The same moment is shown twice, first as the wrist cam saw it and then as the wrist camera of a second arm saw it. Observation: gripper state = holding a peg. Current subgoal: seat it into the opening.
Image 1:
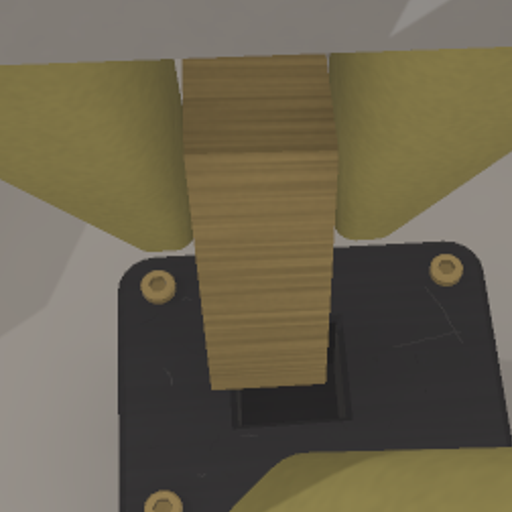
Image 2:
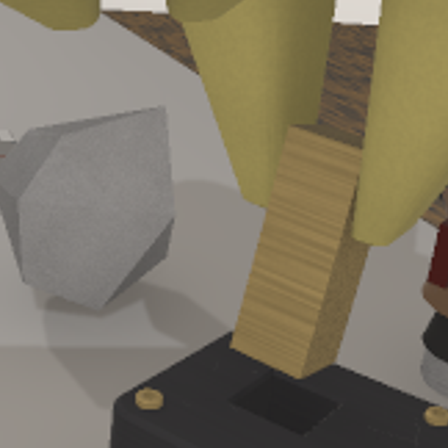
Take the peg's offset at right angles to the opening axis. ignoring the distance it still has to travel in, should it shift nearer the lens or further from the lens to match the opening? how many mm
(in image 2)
nearer the lens, 1.7 mm
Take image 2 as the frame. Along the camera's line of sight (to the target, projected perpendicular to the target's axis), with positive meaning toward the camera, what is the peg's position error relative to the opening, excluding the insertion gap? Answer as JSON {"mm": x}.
{"mm": -1.7}
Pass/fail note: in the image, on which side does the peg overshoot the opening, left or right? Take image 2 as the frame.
Left
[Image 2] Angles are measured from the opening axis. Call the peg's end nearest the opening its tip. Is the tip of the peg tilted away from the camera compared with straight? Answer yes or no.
no
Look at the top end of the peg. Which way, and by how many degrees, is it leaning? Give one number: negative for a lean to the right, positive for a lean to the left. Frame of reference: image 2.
-5.3°
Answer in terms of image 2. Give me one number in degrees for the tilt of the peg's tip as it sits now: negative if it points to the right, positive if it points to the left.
+5.3°
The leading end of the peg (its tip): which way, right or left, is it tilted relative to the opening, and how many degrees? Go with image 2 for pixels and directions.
Left, 5.3°
